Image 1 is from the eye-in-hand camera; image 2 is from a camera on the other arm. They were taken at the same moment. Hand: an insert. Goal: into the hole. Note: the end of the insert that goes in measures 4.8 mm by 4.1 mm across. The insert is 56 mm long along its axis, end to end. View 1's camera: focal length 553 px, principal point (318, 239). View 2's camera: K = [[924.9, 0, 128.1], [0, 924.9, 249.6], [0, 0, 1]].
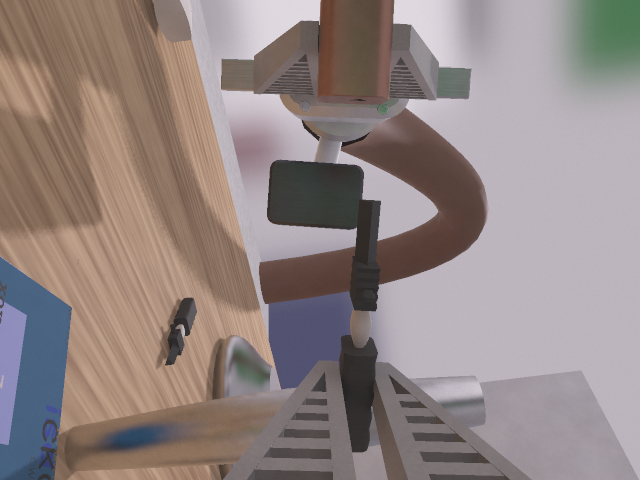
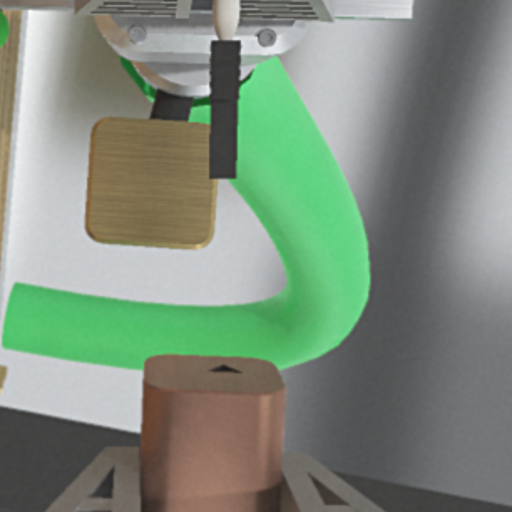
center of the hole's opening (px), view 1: (358, 100)
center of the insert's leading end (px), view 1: (371, 200)
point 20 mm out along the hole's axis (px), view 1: (355, 174)
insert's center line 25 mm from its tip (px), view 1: (361, 311)
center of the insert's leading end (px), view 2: (222, 178)
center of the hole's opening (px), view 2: (224, 369)
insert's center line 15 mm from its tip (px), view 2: (224, 89)
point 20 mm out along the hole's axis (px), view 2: (230, 226)
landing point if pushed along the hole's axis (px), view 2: (216, 318)
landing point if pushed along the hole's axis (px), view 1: (376, 82)
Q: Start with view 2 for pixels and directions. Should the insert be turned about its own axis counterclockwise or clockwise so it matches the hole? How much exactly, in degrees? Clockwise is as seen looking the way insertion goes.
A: Unclear from this view: somewhere between 8 degrees clockwise and 21 degrees counterclockwise. I'd look again from closer, or from another side.
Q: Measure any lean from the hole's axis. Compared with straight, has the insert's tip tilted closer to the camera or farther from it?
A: Farther from the camera.
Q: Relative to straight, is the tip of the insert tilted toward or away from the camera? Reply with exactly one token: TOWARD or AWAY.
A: AWAY
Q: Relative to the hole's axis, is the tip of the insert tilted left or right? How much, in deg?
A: right, 1 degree
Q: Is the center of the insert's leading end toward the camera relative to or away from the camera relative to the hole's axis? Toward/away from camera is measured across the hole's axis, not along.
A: away
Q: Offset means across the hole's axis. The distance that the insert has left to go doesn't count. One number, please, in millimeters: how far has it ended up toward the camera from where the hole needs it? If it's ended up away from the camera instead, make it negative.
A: -35 mm
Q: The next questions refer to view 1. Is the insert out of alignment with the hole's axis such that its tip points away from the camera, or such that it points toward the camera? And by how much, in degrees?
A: toward, 4 degrees
